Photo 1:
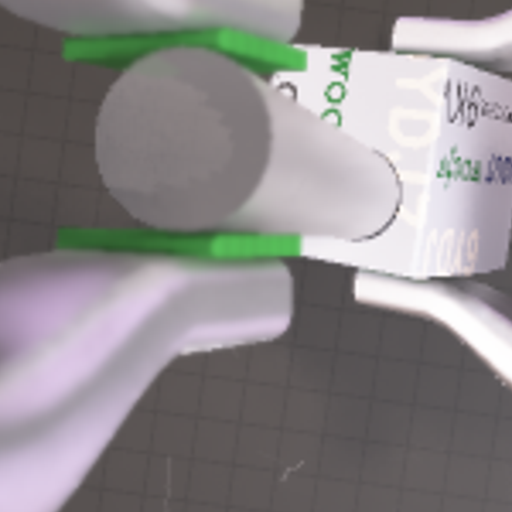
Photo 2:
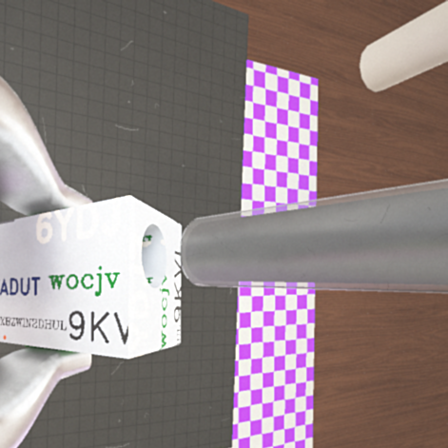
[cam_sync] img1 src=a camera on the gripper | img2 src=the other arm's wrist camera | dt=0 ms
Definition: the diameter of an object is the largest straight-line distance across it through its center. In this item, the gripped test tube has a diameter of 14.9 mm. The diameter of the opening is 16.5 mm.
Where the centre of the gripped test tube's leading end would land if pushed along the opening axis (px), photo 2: (147, 256)
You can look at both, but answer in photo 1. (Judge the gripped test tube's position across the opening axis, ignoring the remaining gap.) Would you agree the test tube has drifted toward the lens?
Yes
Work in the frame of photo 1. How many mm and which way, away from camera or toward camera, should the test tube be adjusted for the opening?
4.8 mm away from the camera.
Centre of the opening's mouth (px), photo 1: (356, 193)
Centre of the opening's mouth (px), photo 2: (154, 256)
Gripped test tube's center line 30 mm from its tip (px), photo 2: (382, 240)
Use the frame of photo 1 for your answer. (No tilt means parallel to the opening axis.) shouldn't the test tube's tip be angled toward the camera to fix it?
yes
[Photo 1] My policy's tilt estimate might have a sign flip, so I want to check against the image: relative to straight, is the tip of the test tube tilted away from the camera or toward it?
The tip is tilted away from the camera.
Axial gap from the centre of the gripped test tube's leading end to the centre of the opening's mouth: 11.9 mm
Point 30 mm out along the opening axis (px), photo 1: (272, 187)
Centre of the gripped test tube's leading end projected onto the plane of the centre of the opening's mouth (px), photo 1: (382, 194)
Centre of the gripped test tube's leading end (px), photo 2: (197, 252)
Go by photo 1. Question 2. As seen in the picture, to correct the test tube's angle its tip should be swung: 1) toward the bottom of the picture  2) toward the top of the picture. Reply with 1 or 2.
2
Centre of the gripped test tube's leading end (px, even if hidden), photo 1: (352, 192)
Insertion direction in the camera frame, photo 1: [0.54, 0.02, 0.84]
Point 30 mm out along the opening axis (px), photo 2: (299, 245)
